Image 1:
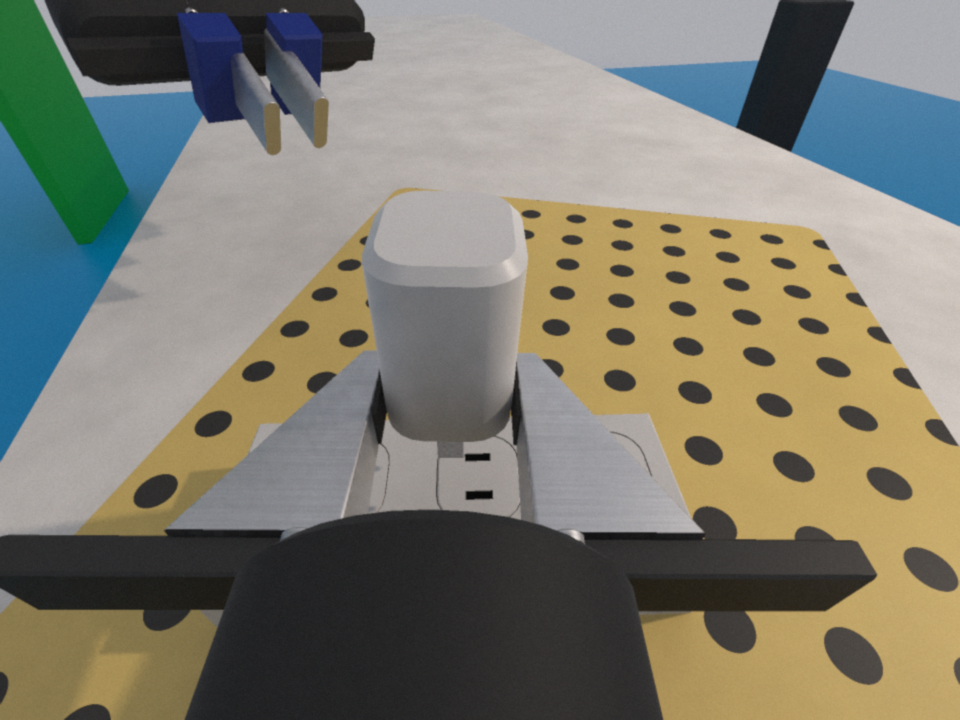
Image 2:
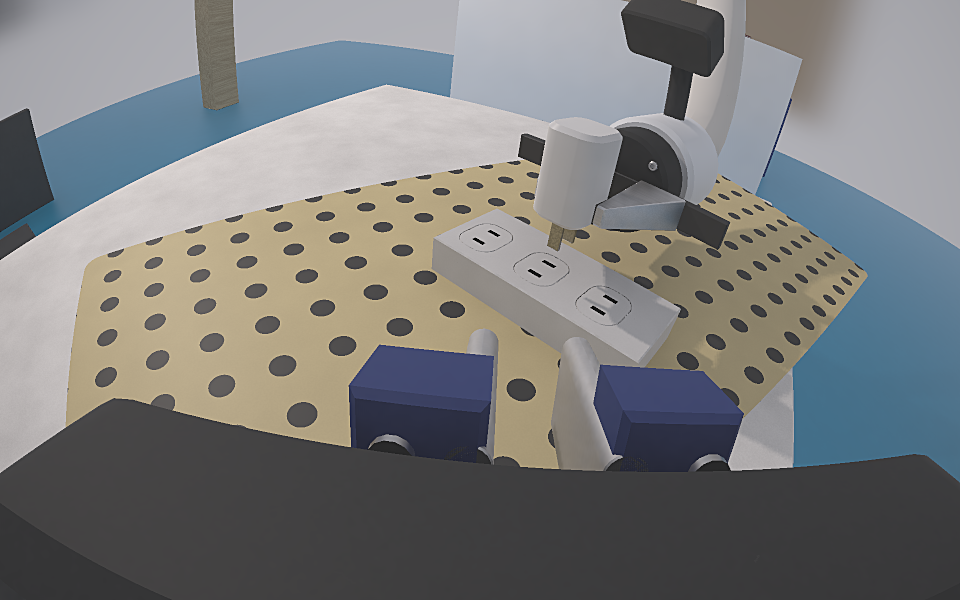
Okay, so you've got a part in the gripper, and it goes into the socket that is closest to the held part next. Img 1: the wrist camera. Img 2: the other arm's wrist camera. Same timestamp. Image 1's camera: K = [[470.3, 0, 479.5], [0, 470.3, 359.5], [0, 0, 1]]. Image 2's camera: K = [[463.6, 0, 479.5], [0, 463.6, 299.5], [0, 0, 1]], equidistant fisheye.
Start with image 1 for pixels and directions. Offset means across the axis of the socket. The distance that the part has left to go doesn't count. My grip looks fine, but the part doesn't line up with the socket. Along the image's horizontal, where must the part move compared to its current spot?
To the right of it.

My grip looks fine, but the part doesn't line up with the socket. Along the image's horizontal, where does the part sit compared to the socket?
To the left of it.

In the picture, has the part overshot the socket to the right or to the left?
It has overshot to the left.

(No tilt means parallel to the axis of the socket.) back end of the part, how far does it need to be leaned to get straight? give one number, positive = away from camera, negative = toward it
+2.2°

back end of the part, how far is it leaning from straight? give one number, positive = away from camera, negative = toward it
-2.2°
